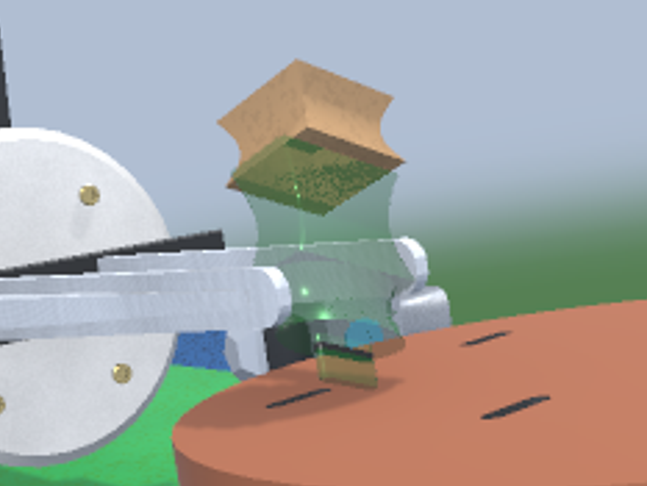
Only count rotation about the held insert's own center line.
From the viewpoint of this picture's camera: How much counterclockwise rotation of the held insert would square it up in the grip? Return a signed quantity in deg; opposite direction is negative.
13
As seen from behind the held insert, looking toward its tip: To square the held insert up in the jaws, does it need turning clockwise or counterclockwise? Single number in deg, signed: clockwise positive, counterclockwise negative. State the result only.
13
